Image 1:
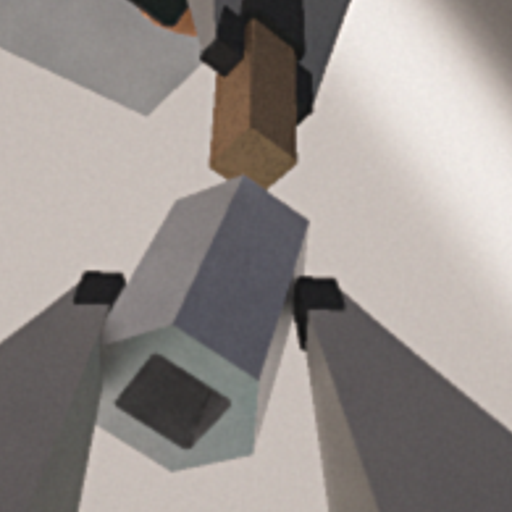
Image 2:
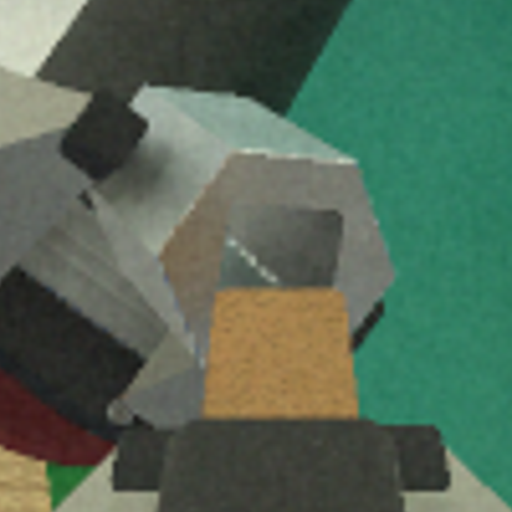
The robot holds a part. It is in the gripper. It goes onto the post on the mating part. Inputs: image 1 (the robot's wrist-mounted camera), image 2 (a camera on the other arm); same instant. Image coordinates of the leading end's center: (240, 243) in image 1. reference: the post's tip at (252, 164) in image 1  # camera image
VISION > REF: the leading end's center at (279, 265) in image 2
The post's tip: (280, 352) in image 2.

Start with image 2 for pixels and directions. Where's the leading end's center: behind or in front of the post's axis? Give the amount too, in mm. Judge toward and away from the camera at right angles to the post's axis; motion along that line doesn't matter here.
In front, 2.9 mm

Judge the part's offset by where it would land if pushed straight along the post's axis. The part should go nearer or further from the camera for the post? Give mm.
Further, 2.9 mm.

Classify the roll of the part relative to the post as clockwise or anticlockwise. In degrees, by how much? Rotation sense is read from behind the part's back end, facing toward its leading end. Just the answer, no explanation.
Anticlockwise, 10°

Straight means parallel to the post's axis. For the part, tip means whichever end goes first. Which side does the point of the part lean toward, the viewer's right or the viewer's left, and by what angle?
The viewer's right, 16°

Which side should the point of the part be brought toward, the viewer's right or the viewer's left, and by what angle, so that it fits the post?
The viewer's left, 16°
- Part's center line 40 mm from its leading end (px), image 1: (179, 385)
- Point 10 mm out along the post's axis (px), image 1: (252, 198)
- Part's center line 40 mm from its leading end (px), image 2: (191, 190)
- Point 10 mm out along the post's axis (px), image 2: (279, 319)
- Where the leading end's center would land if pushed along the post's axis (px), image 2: (279, 323)
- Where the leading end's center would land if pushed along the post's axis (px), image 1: (242, 173)

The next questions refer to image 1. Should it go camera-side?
Yes.

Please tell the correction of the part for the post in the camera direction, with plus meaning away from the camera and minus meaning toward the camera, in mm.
-2.3 mm

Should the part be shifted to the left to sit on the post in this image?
No

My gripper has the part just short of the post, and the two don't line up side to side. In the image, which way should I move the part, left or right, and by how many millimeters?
Right, 1.9 mm

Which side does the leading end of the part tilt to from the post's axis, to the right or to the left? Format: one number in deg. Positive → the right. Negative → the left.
11

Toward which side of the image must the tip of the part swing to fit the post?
Left
